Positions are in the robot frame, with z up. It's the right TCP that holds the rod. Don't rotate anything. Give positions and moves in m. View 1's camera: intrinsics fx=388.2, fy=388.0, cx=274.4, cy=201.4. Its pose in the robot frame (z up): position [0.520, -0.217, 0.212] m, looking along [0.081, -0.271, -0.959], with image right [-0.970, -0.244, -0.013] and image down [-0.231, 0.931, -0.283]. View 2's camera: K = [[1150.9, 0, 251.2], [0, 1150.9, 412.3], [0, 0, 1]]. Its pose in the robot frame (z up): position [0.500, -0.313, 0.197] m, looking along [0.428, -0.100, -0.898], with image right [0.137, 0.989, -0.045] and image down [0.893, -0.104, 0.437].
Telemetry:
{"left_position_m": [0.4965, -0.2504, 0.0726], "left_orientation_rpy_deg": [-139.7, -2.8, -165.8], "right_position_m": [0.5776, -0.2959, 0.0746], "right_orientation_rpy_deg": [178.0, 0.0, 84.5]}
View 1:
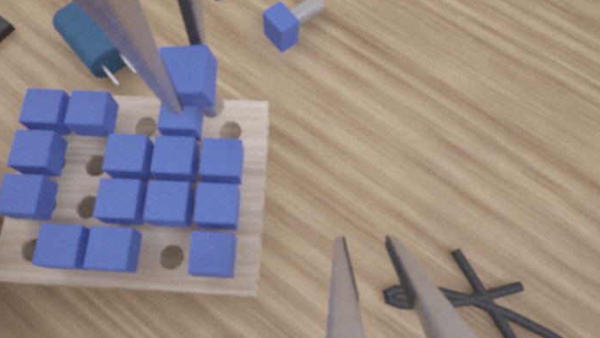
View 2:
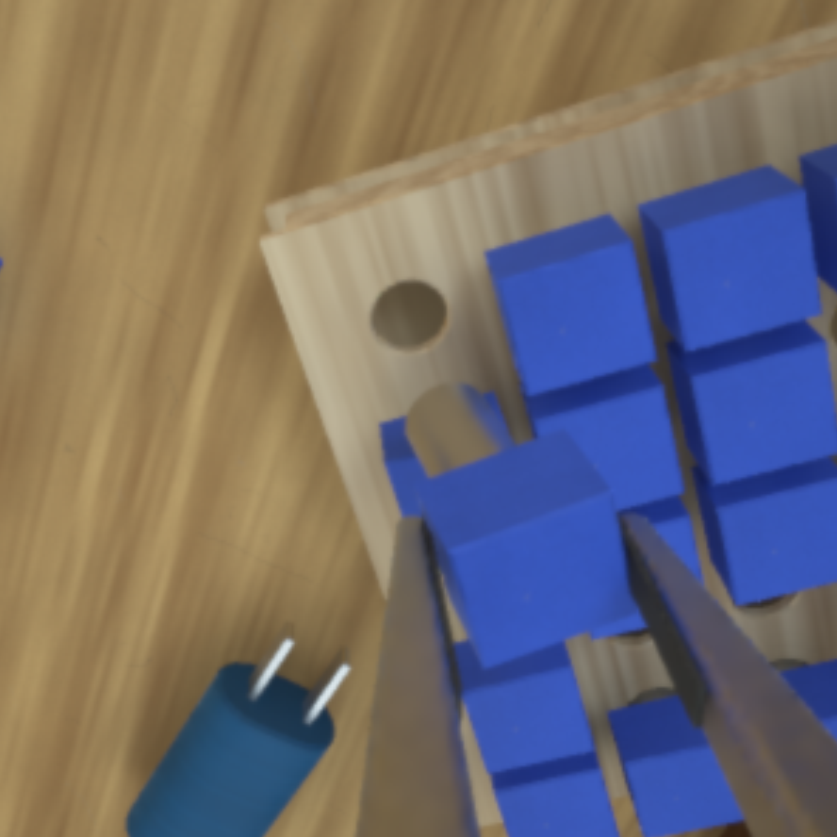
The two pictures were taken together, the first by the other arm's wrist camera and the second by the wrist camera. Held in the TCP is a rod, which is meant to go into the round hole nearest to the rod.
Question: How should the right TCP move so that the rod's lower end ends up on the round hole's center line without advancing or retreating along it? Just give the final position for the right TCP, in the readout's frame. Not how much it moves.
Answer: [0.5734, -0.2982, 0.0746]

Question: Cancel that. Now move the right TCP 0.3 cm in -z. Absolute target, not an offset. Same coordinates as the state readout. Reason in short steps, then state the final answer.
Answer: Now at [0.5776, -0.2959, 0.0746]
Move by [0.0000, 0.0000, -0.0030]
x: 0.5776 + 0.0000 = 0.5776
y: -0.2959 + 0.0000 = -0.2959
z: 0.0746 - 0.0030 = 0.0716
Answer: [0.5776, -0.2959, 0.0716]
